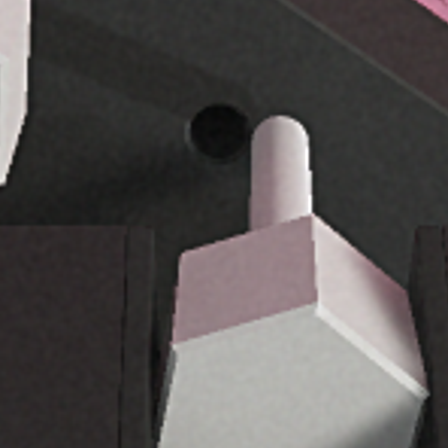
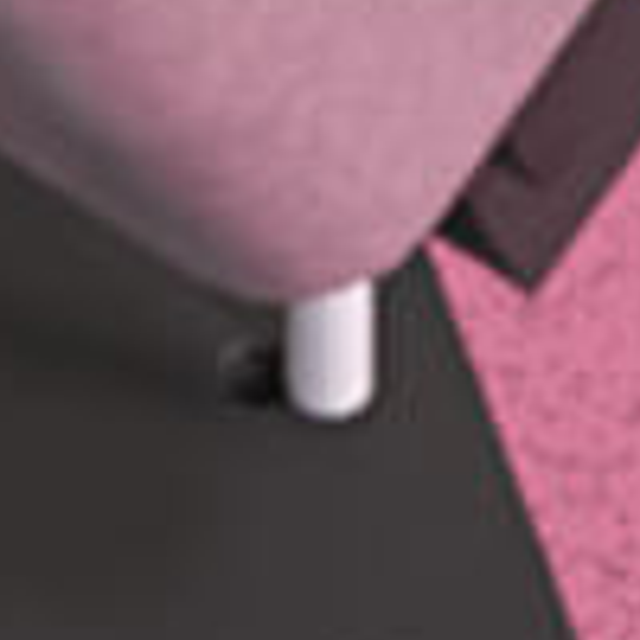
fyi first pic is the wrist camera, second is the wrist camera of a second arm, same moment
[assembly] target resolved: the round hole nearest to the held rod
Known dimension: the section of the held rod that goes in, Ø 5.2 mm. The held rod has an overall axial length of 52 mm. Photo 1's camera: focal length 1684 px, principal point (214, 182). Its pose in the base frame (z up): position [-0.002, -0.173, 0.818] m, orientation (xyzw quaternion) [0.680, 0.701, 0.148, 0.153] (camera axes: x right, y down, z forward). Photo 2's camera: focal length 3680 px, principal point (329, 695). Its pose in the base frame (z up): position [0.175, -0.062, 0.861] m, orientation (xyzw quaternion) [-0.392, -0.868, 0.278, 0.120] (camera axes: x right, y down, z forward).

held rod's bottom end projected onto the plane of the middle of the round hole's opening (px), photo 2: (329, 412)
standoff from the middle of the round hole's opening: 2.5 mm
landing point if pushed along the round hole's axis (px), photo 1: (279, 130)
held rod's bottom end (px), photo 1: (279, 141)
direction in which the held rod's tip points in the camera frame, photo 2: [0.00, 0.61, 0.79]
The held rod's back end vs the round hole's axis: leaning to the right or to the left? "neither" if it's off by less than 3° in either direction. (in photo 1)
neither
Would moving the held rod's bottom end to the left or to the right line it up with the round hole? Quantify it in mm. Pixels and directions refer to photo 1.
5.7 mm left
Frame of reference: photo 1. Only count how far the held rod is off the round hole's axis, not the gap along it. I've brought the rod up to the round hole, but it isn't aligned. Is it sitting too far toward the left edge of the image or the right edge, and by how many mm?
The right edge, 5.7 mm
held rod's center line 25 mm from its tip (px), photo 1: (282, 256)
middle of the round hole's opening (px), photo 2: (261, 373)
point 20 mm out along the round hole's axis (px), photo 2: (253, 166)
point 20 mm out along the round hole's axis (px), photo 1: (215, 227)
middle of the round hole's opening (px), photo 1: (218, 133)
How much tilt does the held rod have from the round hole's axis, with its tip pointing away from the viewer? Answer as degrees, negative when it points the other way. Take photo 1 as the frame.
2
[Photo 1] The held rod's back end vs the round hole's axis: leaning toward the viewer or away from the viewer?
toward
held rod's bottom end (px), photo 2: (328, 388)
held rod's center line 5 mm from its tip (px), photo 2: (328, 336)
